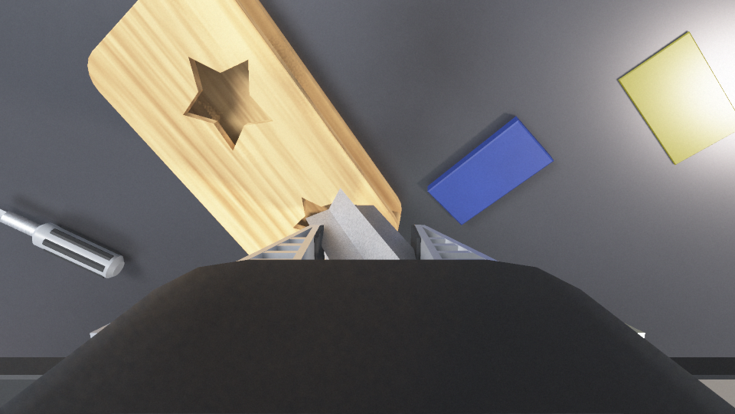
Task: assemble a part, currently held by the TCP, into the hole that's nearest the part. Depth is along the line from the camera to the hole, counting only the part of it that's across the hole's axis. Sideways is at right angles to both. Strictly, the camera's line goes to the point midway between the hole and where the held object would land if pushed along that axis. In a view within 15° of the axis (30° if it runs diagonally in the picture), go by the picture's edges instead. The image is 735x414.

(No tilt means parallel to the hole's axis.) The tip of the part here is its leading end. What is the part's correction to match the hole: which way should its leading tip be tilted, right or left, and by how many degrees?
Right, 30 degrees
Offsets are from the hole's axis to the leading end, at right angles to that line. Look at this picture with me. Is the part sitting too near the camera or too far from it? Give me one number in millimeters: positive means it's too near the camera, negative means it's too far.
+21 mm
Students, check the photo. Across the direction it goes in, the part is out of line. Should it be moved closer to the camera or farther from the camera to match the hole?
Farther
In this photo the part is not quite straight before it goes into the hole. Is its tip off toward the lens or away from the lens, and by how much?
Away from the lens, 15°
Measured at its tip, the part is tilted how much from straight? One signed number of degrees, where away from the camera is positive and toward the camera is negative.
+15°
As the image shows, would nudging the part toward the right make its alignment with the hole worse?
Yes
